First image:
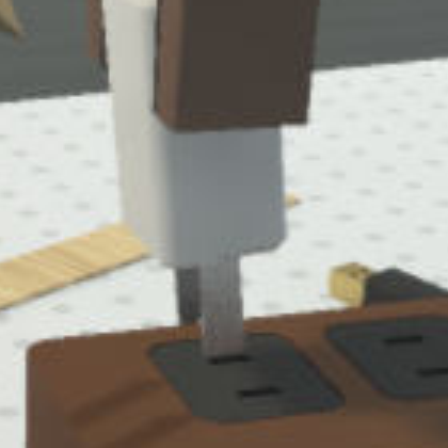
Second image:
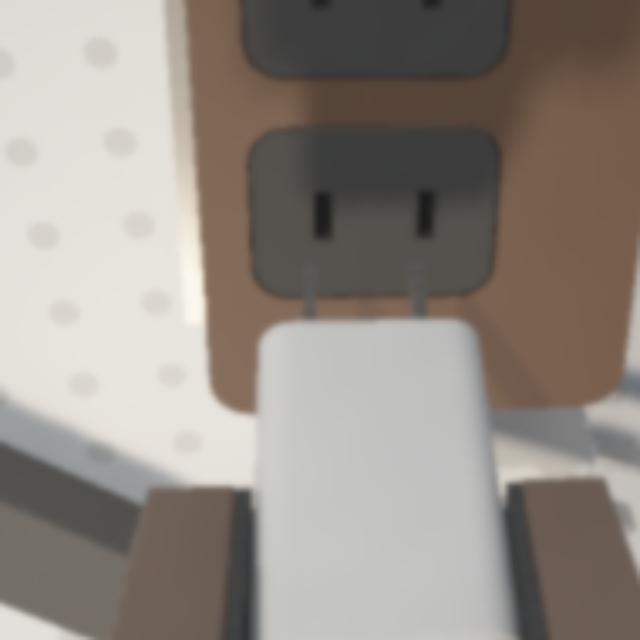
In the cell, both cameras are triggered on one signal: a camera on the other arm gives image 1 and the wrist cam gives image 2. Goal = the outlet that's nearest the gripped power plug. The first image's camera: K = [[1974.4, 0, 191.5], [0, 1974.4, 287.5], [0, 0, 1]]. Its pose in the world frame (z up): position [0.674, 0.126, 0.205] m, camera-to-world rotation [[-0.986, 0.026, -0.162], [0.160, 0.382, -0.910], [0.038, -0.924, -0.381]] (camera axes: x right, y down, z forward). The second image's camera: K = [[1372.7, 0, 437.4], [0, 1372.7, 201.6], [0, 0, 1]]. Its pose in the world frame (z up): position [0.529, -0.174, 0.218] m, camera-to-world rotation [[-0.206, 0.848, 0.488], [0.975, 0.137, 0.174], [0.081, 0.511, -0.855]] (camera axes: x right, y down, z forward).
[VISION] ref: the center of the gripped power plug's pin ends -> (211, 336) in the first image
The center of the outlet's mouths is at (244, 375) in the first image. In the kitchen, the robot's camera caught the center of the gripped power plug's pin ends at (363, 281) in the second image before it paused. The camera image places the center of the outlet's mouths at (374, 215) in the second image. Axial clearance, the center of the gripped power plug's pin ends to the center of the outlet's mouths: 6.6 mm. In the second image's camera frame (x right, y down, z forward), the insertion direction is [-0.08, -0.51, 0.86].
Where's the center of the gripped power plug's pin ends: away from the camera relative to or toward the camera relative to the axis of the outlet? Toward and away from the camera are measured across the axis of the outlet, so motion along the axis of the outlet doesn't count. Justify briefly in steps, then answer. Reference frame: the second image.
The second image: tip at (363, 281), outlet at (374, 215)
The first image: tip at (211, 336), outlet at (244, 375)
Let g be the gap along the axis, d the offset away from the second image's camera, and s the offset to the right in the second image
s ≈ -2.0 mm
In the second image it looks 7.8 mm out along the axis: 0.52 g + 0.85 d + 0.01 s = 7.8
In the first image it looks 5.8 mm out along the axis: 0.91 g - 0.18 d - 0.38 s = 5.8
Solving: g = 6.6 mm, d = 5.2 mm
Final answer: Away

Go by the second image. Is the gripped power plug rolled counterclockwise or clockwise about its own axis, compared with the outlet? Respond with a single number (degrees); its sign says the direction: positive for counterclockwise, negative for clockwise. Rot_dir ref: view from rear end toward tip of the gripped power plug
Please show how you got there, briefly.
Across its tip, its midline runs from (304, 282) to (421, 280)
Matched to the outlet, that would run from (304, 282) to (421, 280)
So it's rolled about 0°
Final answer: 0

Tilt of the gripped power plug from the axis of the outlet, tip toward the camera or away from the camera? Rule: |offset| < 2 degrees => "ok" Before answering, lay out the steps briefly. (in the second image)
Tip at (363, 281)
30 mm back along its center line: (372, 468)
If it were straight, that would be at (373, 445)
The difference has a component of 24.7 px away from the camera
At about 7.38 px/mm, that's 24.7 / 7.38 = 3.3 mm
Its rear end leans asin(3.3 / 30) = 6° that way, so its tip points toward the camera
Final answer: Toward
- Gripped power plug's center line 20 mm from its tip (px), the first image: (202, 219)
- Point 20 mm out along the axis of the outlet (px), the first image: (250, 258)
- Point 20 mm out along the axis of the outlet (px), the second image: (382, 309)
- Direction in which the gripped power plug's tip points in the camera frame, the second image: [-0.08, -0.60, 0.79]
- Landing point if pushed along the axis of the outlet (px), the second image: (361, 251)
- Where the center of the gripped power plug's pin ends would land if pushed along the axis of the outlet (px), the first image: (209, 375)
